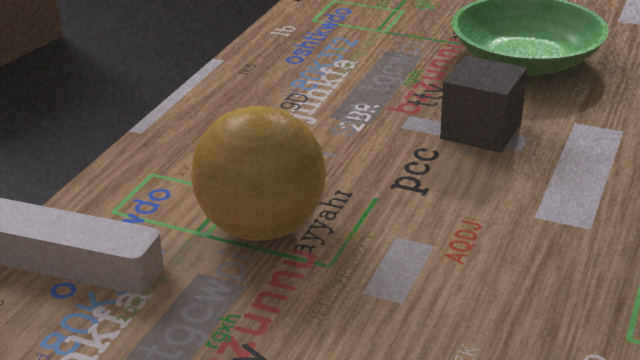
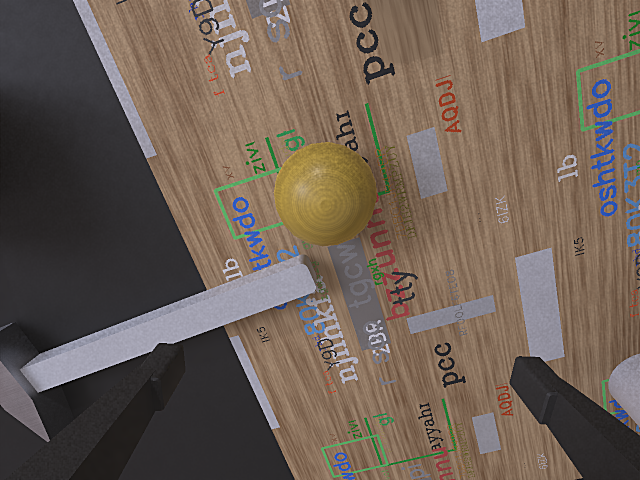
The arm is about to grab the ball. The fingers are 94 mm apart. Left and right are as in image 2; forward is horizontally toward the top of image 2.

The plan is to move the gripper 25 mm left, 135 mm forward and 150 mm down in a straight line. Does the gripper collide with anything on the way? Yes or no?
Yes
